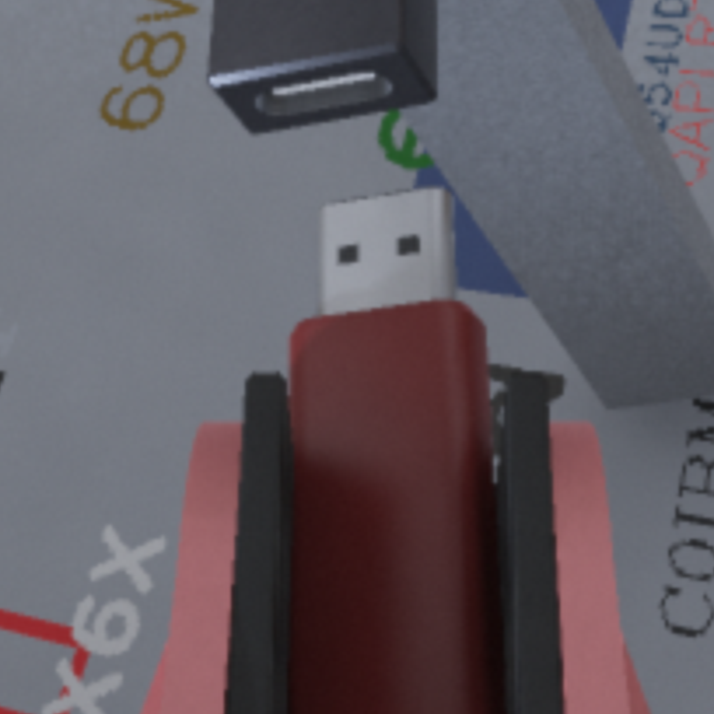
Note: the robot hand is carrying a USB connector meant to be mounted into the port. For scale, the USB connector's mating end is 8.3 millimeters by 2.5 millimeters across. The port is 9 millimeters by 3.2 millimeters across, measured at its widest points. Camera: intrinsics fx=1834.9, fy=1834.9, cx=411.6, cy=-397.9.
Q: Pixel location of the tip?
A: x=384, y=200

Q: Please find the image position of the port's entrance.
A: x=322, y=94

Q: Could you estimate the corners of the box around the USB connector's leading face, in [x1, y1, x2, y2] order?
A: [317, 184, 452, 214]

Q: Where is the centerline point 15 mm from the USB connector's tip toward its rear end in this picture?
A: x=391, y=474

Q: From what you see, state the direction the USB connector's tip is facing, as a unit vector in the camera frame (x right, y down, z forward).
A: [-0.04, -0.78, 0.62]

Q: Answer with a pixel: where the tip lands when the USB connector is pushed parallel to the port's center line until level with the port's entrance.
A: x=385, y=82

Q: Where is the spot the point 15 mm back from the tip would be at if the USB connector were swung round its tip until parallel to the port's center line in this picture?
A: x=381, y=464

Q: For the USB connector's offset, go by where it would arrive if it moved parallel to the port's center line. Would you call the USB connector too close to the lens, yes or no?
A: Yes

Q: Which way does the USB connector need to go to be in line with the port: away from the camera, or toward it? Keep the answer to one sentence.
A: It needs to go away from the camera.

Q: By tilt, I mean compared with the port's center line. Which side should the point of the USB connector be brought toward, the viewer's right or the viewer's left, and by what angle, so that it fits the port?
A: The viewer's right, 2°

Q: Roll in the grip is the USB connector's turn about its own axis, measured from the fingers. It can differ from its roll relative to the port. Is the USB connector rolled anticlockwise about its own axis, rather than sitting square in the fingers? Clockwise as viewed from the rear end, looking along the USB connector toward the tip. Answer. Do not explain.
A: yes

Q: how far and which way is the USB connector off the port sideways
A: 3.9 mm right

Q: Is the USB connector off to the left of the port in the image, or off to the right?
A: It's off to the right.

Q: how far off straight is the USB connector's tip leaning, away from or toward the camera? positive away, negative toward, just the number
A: -6°

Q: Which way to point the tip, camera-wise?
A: Away from the camera.

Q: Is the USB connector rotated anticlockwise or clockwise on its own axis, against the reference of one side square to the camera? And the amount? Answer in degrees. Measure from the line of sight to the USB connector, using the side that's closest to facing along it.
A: 19 degrees anticlockwise
